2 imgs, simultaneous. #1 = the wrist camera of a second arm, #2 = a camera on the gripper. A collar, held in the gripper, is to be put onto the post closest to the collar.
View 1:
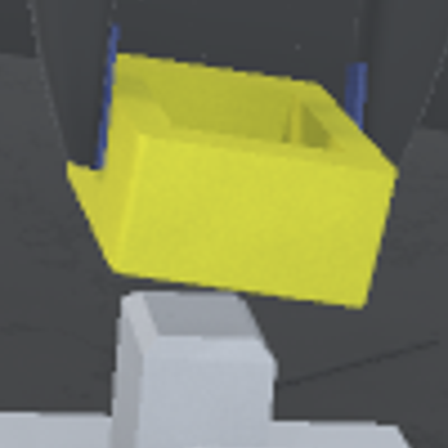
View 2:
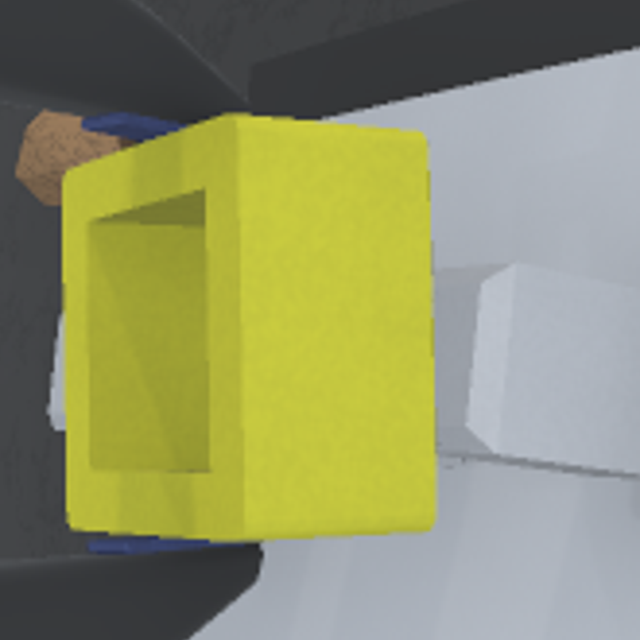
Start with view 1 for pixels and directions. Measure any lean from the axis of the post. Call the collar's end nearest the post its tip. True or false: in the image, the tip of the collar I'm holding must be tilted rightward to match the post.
True
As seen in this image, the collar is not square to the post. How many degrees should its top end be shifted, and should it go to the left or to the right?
7 degrees, to the left
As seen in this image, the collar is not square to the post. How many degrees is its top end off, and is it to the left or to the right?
7 degrees, to the right
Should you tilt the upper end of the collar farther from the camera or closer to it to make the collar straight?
closer
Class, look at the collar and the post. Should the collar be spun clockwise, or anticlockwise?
clockwise
